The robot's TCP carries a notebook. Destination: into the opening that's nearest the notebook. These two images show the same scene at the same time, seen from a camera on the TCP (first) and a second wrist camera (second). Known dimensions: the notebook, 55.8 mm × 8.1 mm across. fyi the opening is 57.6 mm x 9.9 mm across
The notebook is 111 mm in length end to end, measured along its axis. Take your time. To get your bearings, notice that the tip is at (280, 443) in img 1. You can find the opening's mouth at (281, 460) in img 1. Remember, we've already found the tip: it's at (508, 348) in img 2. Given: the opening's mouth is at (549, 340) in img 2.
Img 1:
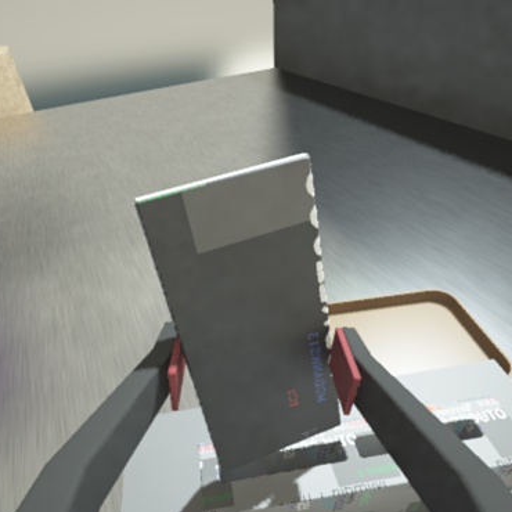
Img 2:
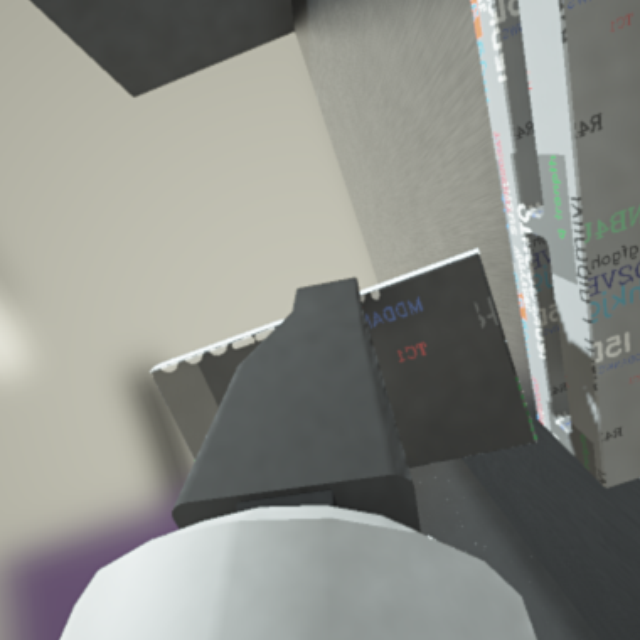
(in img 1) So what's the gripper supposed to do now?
Swing the notebook's tail end 10 deg right and 16 deg closer to the camera, pivoting on its tip. Twist it 12 deg clockwise, as seen from its tail end. Shift the notebook 2.9 mm closer to the camera. Then slide it straight in.
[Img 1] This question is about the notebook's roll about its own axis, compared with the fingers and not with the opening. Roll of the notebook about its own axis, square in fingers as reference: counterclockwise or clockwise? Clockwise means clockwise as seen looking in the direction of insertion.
Counterclockwise
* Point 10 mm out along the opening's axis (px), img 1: (281, 449)
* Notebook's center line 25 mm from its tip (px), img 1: (270, 398)
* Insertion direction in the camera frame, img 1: [0.08, 0.72, 0.69]
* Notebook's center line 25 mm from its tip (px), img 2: (419, 373)
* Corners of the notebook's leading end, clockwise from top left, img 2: (478, 249), (534, 430), (538, 442), (479, 252)
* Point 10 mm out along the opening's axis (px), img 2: (513, 353)
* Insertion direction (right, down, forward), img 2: [0.94, -0.33, -0.07]
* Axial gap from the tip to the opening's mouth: 9.8 mm
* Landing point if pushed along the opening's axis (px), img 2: (544, 336)
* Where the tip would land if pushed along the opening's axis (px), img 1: (280, 454)
